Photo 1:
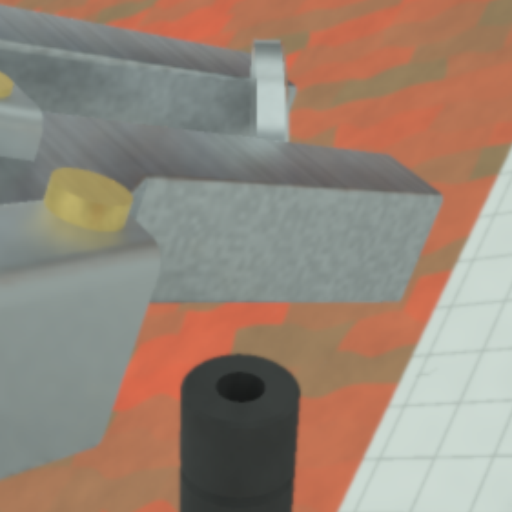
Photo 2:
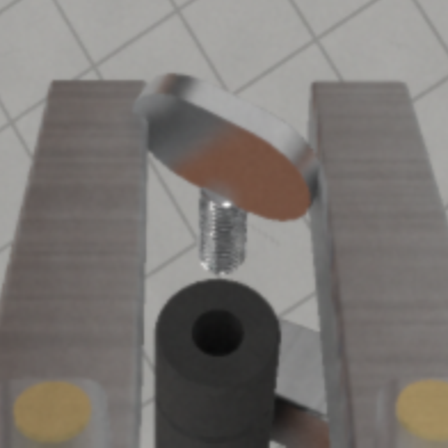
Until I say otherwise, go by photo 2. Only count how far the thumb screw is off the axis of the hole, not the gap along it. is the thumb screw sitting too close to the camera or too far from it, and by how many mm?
too far from the camera, 1.6 mm
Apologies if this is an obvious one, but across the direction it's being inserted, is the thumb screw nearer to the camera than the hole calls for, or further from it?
further
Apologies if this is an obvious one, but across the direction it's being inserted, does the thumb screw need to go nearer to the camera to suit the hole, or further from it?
nearer
